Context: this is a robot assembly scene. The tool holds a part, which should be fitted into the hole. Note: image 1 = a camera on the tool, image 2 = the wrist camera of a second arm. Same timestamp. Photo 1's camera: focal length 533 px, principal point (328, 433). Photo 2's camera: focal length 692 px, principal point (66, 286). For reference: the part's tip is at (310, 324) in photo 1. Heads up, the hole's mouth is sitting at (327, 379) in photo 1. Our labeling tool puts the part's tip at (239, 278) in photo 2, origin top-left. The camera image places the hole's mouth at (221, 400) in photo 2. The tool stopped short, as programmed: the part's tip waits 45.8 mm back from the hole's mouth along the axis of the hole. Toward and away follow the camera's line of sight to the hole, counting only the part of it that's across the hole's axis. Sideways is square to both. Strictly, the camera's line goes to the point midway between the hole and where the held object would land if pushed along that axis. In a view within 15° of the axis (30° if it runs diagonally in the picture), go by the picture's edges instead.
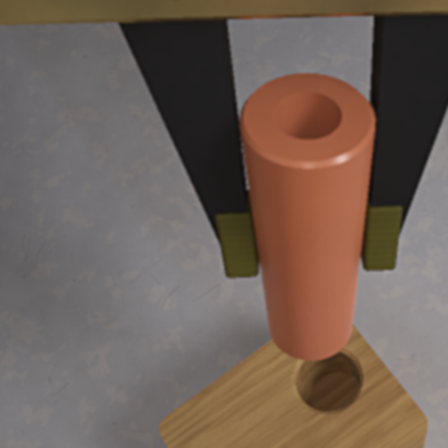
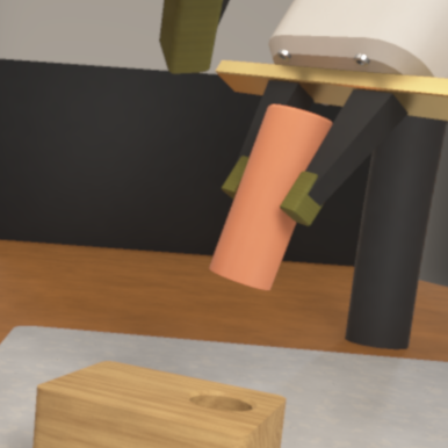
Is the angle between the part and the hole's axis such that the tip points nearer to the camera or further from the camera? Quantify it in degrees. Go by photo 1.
Nearer, 6°
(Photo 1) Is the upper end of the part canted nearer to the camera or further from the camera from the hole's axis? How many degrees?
Further, 6°
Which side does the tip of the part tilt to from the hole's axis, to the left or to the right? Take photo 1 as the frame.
Left
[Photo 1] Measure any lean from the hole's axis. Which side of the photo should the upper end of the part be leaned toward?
The left.
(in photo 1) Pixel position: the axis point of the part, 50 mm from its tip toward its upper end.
(308, 167)
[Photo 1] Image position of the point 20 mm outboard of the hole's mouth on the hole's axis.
(317, 359)
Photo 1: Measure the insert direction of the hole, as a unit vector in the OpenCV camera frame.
[0.14, 0.21, 0.97]
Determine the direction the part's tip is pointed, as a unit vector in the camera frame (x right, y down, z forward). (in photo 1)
[-0.02, 0.39, 0.92]
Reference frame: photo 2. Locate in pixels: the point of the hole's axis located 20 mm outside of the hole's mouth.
(226, 347)
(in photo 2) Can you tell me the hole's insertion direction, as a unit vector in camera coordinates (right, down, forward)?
[-0.07, 0.99, 0.13]
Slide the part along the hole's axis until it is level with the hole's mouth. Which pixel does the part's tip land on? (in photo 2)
(226, 402)
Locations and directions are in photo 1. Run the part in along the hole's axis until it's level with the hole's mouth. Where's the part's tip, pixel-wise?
(333, 377)
